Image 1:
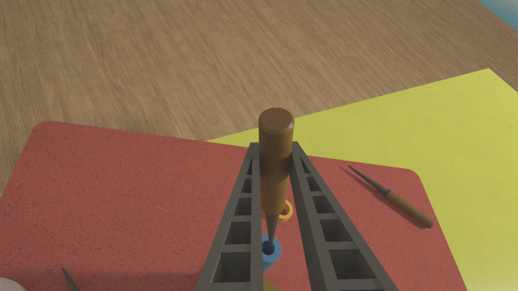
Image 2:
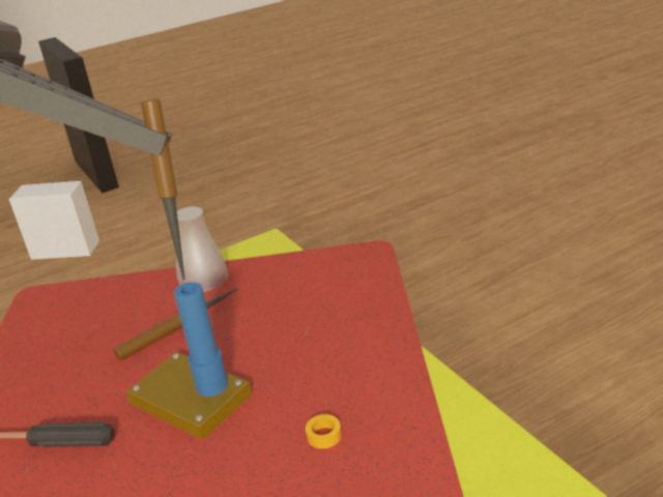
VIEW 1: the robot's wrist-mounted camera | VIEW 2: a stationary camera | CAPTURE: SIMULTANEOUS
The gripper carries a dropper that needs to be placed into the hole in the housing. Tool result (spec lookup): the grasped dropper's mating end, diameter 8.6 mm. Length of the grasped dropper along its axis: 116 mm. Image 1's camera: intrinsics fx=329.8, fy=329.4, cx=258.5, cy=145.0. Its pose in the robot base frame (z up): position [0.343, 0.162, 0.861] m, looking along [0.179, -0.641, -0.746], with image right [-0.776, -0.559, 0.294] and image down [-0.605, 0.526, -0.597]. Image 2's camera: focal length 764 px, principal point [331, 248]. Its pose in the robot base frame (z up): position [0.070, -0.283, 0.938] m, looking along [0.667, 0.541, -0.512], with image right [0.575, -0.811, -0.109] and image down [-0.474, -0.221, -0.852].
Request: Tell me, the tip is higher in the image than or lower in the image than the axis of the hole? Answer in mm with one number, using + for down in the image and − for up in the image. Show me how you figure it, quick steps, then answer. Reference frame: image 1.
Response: Tip at [270, 244], hole at [267, 247]
Gap along the axis ≈ 7.6 mm
Pushed straight in, it lands at [266, 249]
Its miss has a component of 1.9 px down in the image
Scale that way ≈ 1.55 px/mm
Offset = 1.9 / 1.55 = 1.2 mm
Answer: +1.2

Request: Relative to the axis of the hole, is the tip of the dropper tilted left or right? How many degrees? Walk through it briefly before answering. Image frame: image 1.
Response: Tip at [270, 244]
50 mm back along its center line: [272, 208]
If it were straight, that would be at [303, 207]
The difference has a component of 29.3 px left
At about 1.91 px/mm, that's 29.3 / 1.91 = 15.3 mm
Its rear end leans asin(15.3 / 50) = 18° that way, so its tip points right
Answer: Right, 18°

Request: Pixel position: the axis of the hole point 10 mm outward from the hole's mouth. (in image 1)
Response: [273, 241]

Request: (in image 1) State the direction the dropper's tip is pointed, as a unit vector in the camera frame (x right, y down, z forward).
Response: [0.01, 0.60, 0.80]

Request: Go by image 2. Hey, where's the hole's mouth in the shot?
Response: [188, 289]

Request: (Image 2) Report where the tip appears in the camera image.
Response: [183, 279]

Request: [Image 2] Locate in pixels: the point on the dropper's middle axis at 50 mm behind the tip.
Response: [169, 204]

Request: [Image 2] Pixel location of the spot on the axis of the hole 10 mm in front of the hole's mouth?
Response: [184, 276]

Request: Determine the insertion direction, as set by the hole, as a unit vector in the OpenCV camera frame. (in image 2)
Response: [0.11, 0.85, 0.51]

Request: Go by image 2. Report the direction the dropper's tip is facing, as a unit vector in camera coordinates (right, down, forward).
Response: [0.14, 0.97, 0.22]

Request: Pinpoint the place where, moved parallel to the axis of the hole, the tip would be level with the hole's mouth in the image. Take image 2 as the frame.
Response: [186, 289]

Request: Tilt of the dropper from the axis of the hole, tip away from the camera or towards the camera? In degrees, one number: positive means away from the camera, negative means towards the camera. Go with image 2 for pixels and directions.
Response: -18
